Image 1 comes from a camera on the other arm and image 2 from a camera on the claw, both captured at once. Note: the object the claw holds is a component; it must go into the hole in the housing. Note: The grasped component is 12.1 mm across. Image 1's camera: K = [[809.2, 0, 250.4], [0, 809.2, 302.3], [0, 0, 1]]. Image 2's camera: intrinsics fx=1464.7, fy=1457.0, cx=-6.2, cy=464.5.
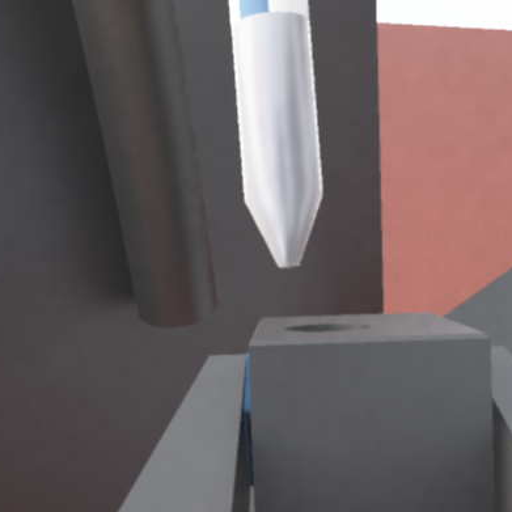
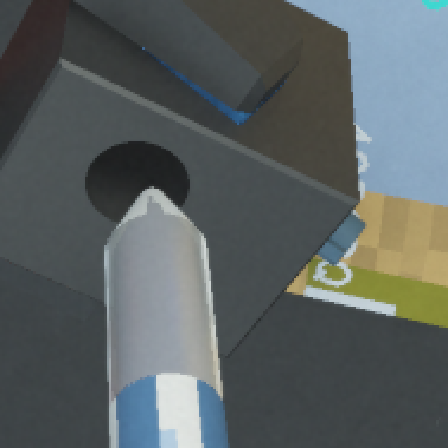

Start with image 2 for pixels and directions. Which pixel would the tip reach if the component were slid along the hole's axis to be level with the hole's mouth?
[155, 151]
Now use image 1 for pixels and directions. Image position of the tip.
[289, 266]
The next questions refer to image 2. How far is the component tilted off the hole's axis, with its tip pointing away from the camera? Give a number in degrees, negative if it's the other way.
0
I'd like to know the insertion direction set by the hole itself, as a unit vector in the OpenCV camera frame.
[0.12, -0.73, 0.67]
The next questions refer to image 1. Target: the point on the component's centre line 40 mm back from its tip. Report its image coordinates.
[269, 13]
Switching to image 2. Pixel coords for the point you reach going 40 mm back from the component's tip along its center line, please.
[167, 429]
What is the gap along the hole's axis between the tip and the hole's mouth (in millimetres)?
9.7 mm
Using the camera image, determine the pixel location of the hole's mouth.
[137, 185]
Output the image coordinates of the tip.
[151, 197]
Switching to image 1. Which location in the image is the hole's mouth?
[327, 327]
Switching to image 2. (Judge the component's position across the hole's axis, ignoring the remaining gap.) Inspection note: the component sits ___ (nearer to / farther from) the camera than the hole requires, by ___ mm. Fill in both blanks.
Nearer to, 5.4 mm
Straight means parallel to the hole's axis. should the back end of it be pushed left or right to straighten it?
left
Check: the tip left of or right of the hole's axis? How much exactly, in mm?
right, 2.0 mm
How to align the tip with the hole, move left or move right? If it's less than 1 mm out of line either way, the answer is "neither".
left
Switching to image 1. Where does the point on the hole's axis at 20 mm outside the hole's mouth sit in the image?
[323, 198]
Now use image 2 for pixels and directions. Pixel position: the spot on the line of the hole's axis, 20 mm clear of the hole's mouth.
[127, 283]
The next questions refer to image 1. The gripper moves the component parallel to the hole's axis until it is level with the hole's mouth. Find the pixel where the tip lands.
[291, 329]
